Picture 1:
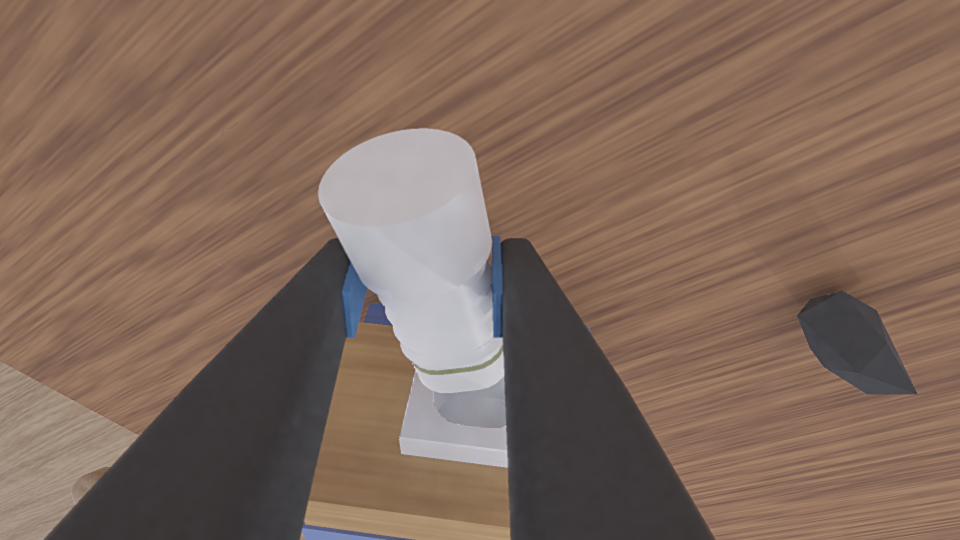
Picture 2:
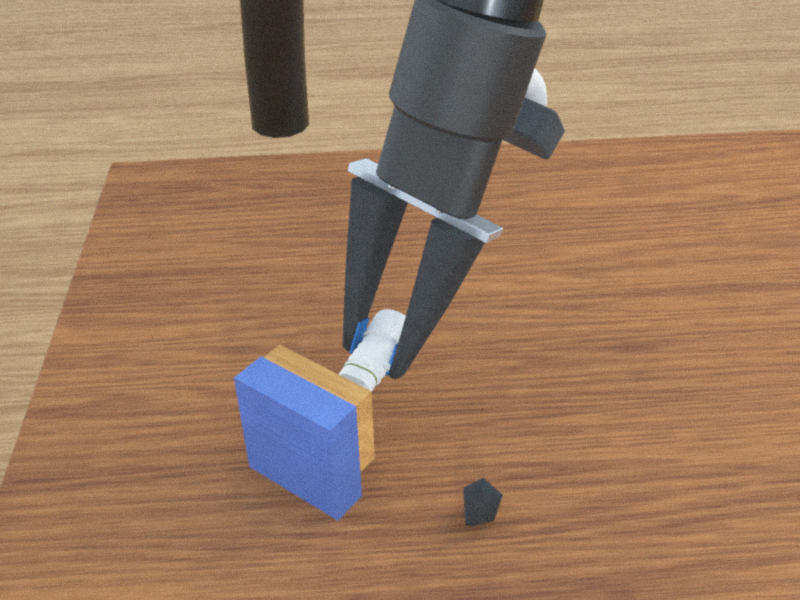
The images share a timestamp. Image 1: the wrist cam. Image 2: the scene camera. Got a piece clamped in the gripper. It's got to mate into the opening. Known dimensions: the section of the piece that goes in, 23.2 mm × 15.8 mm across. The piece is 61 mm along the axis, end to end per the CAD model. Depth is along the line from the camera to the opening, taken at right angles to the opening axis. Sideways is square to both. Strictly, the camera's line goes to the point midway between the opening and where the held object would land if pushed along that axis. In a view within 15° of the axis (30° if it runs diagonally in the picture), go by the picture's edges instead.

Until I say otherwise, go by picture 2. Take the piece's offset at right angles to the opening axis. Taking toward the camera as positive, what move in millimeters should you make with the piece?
1.9 mm
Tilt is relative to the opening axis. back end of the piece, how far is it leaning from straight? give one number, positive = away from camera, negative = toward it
+7°
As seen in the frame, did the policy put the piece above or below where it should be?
Above
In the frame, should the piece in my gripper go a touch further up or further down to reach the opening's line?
down
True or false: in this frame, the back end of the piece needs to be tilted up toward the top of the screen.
False
